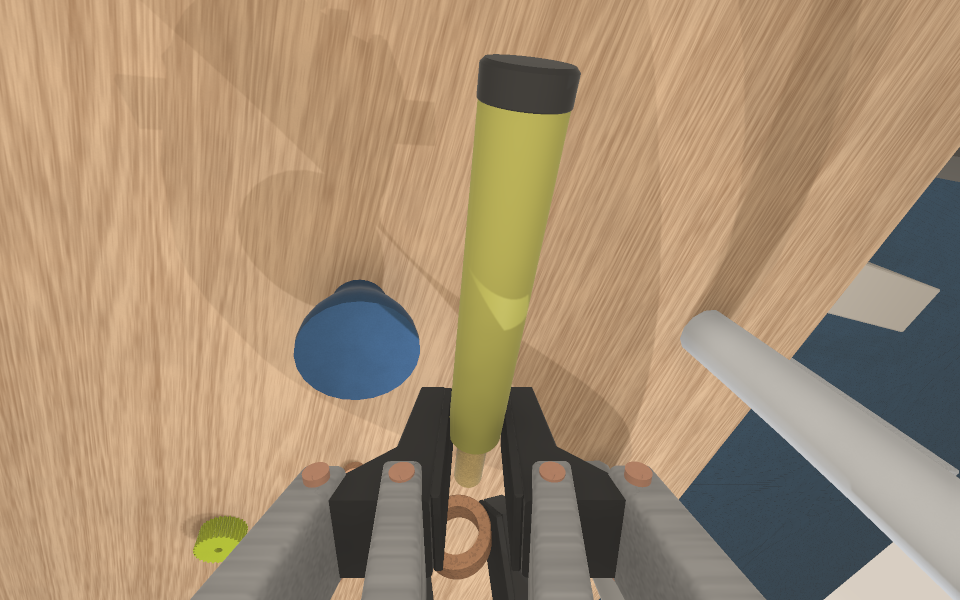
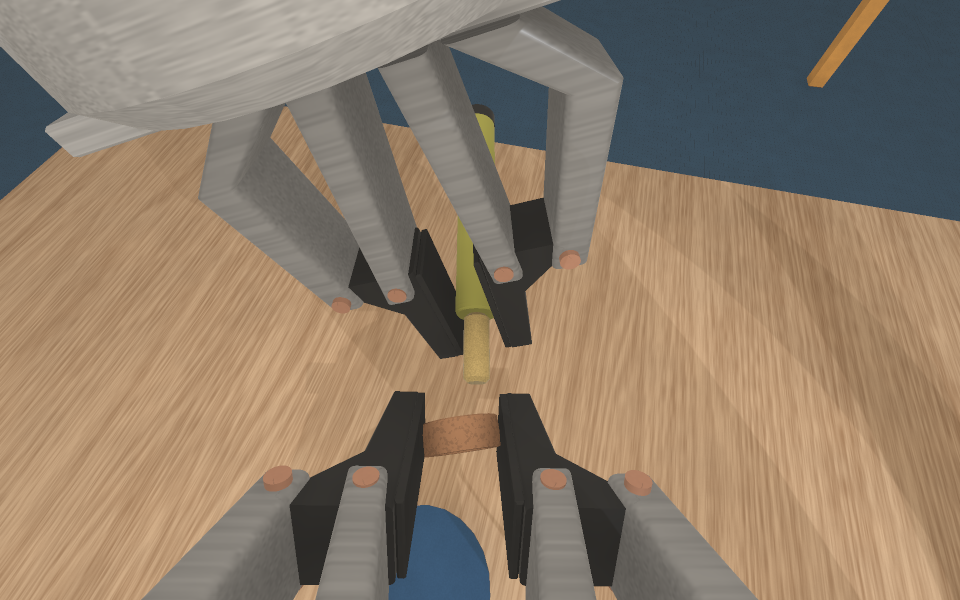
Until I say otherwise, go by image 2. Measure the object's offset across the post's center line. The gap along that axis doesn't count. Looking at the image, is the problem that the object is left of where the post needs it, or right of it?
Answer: It's left of it.
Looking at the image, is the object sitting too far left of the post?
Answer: Yes
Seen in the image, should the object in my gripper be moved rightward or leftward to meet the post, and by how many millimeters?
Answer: Rightward, 4 mm
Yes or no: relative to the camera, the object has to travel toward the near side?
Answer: No
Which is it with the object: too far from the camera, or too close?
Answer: Too close to the camera, 8 mm.
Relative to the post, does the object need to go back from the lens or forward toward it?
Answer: Back from the lens, 8 mm.
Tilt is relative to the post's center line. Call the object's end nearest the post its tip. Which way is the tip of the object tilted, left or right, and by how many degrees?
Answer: Left, 8 degrees
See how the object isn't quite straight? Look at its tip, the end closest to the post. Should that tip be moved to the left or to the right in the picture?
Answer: Right
